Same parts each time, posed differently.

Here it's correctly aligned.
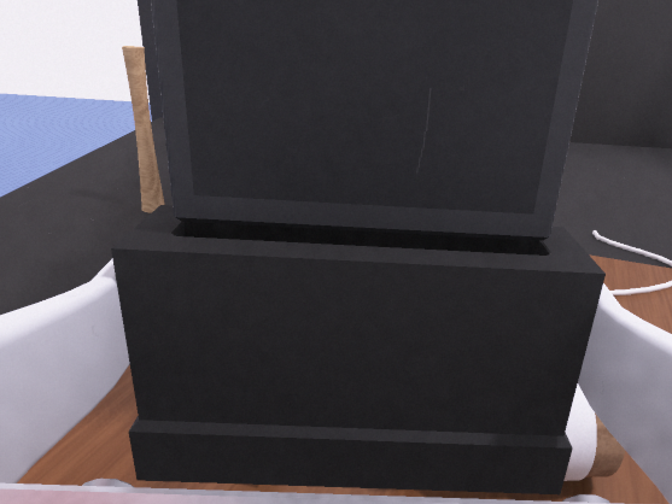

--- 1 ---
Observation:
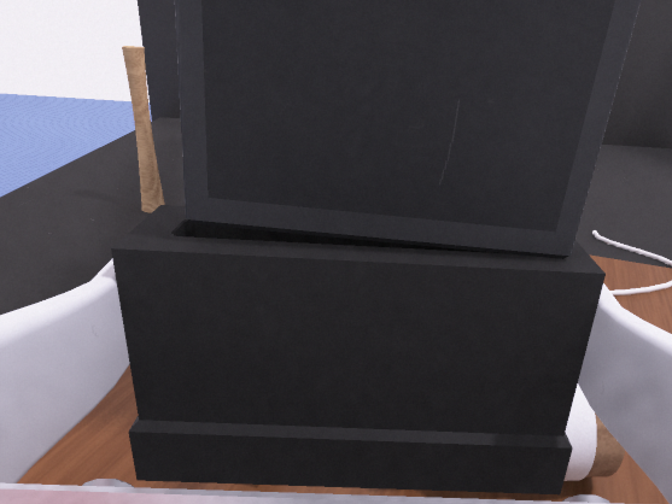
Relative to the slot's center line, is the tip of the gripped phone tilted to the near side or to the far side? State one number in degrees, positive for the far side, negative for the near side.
0
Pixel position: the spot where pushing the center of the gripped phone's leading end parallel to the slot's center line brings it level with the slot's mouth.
(381, 244)

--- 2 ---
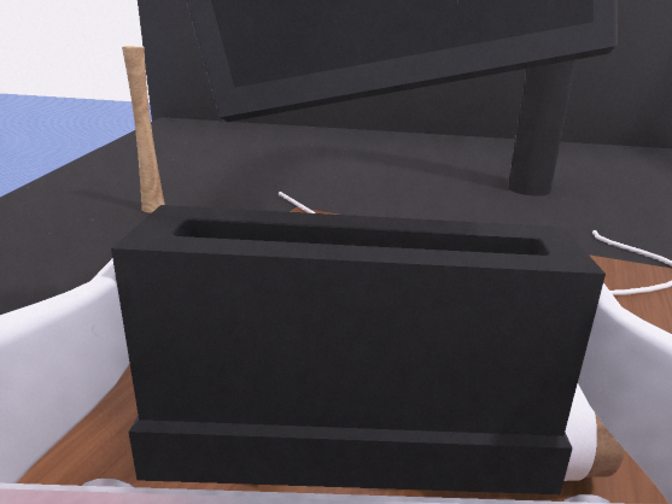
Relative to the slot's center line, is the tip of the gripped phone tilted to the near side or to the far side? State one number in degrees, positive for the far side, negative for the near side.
0
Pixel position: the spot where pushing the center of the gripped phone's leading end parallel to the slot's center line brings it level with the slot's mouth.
(402, 230)

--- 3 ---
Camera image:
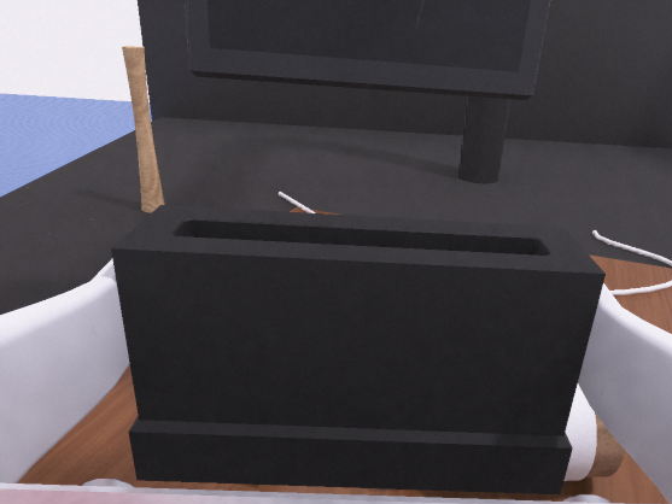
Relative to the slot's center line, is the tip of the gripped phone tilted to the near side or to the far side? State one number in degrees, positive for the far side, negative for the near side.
0
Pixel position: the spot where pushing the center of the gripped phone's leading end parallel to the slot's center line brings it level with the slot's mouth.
(361, 202)
